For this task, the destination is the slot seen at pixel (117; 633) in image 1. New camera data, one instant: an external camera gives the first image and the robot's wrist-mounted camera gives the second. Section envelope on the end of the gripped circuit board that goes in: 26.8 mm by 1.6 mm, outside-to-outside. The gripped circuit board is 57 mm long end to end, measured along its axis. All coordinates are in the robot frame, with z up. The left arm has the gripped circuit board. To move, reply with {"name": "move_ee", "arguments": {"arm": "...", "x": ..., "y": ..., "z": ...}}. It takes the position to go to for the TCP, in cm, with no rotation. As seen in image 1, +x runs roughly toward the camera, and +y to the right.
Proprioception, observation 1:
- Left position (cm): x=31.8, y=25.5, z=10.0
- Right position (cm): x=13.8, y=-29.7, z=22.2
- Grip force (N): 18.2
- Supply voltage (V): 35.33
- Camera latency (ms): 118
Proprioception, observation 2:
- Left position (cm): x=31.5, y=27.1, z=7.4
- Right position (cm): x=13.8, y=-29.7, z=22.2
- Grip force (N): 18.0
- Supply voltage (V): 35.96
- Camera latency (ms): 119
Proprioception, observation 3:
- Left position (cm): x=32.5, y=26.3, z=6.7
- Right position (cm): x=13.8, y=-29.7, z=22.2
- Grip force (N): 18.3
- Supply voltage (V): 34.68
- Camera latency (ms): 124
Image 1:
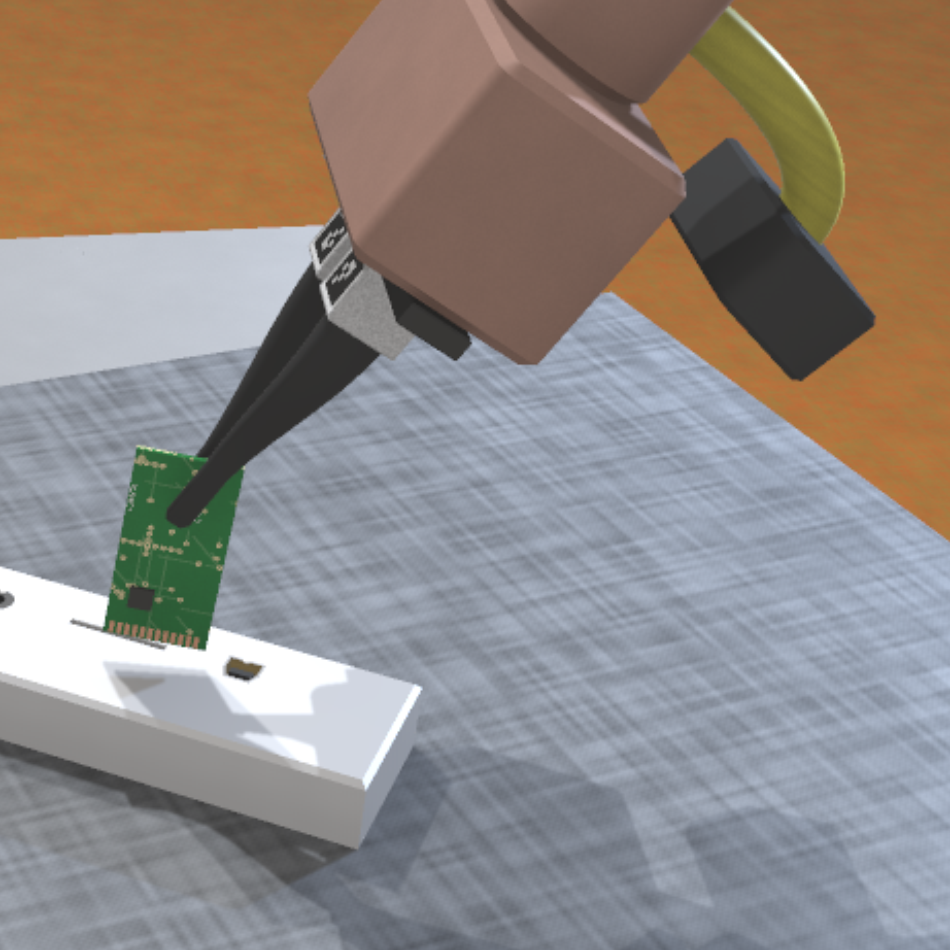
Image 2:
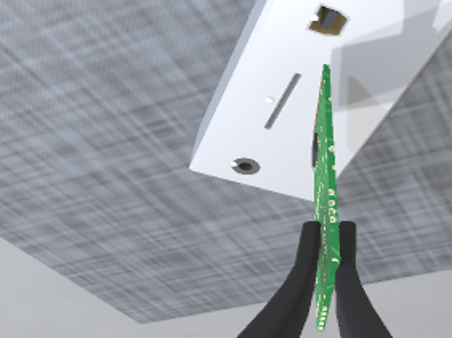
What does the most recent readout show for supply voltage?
34.68 V
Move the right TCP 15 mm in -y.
{"name": "move_ee", "arguments": {"arm": "right", "x": 13.8, "y": -31.2, "z": 22.2}}
